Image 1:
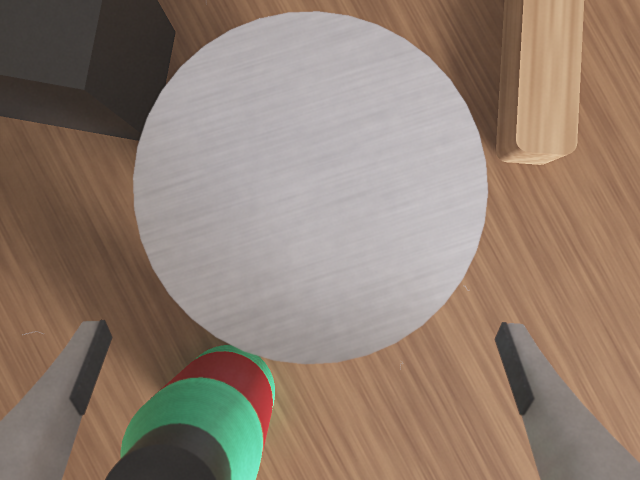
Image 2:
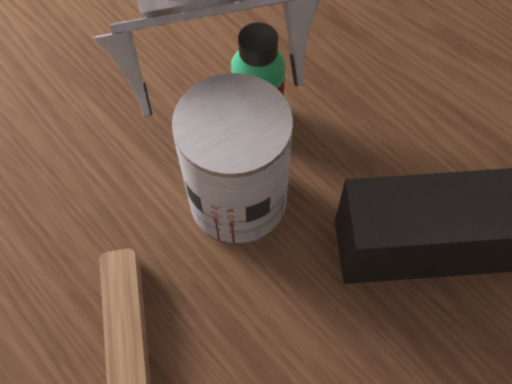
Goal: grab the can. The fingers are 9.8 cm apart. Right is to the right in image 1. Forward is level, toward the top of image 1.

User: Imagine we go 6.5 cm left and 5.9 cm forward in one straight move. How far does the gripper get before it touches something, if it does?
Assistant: About 2.1 cm
